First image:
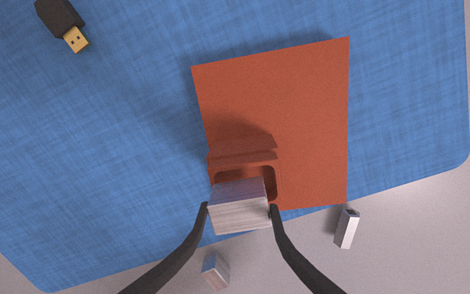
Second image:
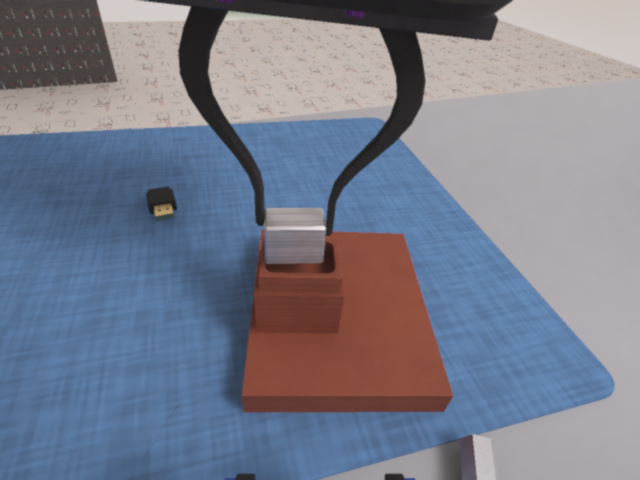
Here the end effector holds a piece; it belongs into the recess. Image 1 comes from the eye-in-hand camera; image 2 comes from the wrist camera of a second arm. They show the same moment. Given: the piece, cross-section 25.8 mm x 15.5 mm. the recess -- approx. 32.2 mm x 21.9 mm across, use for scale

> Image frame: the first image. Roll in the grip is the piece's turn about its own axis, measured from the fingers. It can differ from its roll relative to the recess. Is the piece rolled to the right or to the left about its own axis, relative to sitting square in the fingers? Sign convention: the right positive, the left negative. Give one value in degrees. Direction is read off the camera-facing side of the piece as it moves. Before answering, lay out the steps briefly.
Across its leading end, its midline runs from (218, 195) to (263, 188)
Square in the fingers, that would run from (217, 191) to (263, 192)
So it's rolled about 14° to the left
Answer: -14
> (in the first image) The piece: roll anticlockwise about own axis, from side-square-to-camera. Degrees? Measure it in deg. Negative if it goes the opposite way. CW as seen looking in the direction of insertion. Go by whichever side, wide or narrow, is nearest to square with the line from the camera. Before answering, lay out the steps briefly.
Across its leading end, its midline runs from (218, 195) to (263, 188)
Square to the camera, that would run from (217, 190) to (263, 193)
So it's rolled about 14° anticlockwise
Answer: 14
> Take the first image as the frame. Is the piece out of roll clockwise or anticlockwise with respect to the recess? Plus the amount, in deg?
Anticlockwise, 3 deg
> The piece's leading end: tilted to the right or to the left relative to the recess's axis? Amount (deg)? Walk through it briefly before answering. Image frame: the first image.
Leading end at (240, 192)
20 mm back along its center line: (239, 217)
If it were straight, that would be at (239, 218)
The difference has a component of 0.6 px to the left
At about 2.36 px/mm, that's 0.6 / 2.36 = 0.3 mm
Its back end leans asin(0.3 / 20) = 1° that way, so its leading end points to the right
Answer: Right, 1 deg
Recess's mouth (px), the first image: (246, 186)
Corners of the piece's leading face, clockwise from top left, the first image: (214, 184), (260, 176), (265, 199), (221, 206)
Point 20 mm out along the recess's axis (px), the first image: (246, 211)
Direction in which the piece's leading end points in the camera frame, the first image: [0.05, -0.32, 0.95]
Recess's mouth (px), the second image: (300, 256)
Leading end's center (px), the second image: (293, 253)
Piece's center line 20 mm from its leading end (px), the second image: (294, 218)
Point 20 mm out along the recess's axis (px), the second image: (302, 222)
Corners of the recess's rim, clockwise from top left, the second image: (267, 239), (333, 241), (336, 273), (264, 272)
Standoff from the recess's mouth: 2.8 mm
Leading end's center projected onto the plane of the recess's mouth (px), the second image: (293, 257)
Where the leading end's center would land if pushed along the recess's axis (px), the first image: (240, 189)
